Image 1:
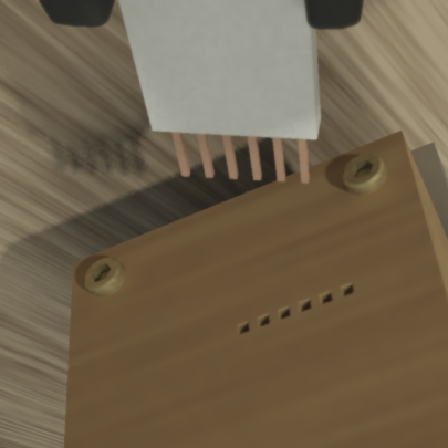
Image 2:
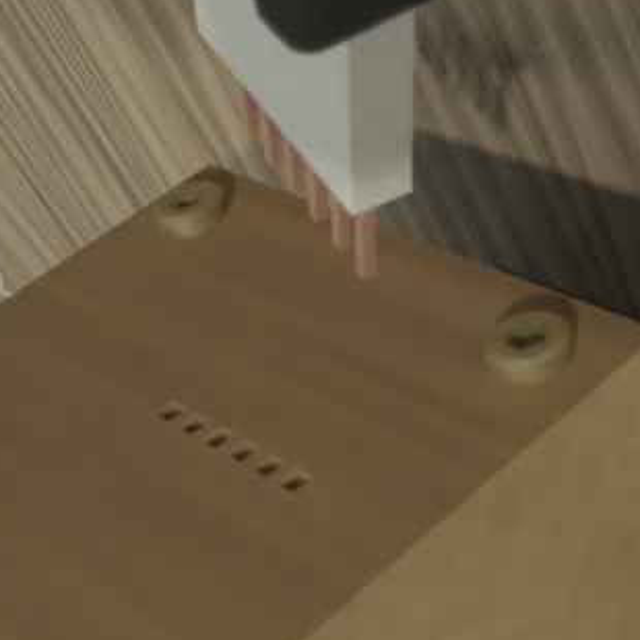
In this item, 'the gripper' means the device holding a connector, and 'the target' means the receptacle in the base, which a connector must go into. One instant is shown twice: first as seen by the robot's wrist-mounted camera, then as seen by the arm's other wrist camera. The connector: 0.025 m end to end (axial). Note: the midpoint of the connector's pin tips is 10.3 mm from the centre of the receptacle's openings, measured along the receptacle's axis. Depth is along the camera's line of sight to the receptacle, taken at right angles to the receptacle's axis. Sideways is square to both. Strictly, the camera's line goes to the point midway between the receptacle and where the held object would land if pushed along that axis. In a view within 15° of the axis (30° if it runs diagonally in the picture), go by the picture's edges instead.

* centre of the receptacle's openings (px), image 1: [294, 309]
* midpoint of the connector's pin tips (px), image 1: [245, 177]
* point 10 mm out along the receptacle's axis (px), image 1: [251, 254]
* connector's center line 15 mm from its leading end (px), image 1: [225, 42]
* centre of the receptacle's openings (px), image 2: [229, 444]
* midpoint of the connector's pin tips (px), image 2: [307, 202]
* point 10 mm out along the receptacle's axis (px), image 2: [160, 306]
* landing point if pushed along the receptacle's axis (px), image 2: [363, 346]
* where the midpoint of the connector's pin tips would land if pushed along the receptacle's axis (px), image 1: [287, 237]
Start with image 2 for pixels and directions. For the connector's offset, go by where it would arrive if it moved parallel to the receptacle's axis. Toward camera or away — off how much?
4.2 mm away from the camera.
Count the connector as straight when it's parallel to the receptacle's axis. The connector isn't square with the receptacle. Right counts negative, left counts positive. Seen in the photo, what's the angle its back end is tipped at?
-12°
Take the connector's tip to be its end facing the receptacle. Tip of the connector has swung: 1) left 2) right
1
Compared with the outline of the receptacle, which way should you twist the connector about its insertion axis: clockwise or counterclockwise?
Twist it counterclockwise.
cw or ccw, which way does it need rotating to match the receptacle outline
ccw
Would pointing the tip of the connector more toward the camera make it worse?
No
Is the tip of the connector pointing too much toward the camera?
No
